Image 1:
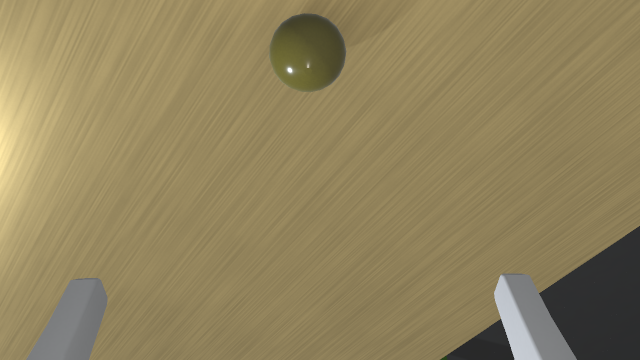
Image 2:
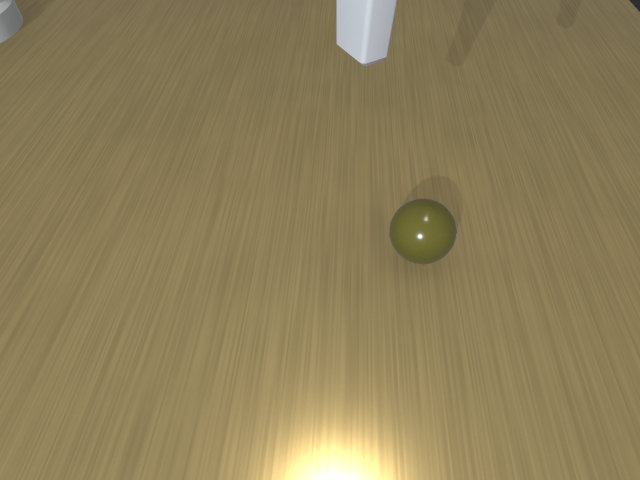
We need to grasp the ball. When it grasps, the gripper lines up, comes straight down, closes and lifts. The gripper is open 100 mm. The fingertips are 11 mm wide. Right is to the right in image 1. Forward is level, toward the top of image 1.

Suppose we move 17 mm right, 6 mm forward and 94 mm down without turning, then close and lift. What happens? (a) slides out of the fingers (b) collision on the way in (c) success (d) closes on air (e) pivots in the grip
a

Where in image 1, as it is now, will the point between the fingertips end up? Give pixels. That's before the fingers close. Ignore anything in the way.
(344, 85)

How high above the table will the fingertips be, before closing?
28 mm
